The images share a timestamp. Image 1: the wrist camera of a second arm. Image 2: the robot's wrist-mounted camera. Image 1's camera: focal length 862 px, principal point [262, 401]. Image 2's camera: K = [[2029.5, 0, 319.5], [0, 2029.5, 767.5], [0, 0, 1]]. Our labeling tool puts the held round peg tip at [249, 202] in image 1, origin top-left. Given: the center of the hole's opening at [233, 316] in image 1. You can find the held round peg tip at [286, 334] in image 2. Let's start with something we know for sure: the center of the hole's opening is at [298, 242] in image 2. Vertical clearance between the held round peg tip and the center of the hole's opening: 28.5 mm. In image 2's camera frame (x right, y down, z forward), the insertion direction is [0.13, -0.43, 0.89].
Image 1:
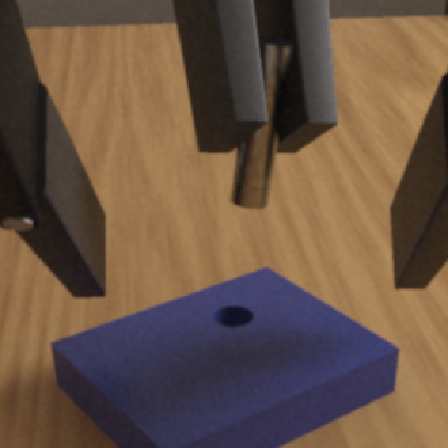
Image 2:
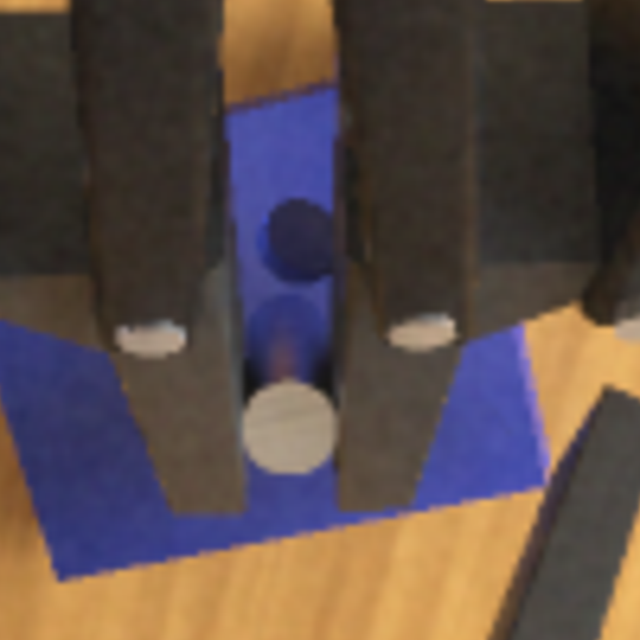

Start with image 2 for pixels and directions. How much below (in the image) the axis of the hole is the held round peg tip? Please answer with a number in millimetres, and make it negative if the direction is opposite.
3.1
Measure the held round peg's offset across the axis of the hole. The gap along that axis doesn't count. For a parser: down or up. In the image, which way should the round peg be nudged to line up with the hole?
up
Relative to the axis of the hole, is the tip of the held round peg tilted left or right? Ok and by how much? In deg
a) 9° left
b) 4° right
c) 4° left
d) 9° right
a
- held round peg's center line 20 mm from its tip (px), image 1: [263, 104]
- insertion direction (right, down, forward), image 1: [0.00, 0.81, 0.59]
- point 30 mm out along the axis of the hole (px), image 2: [254, 306]
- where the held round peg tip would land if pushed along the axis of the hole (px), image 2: [325, 271]
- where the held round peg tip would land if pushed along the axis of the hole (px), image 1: [249, 320]
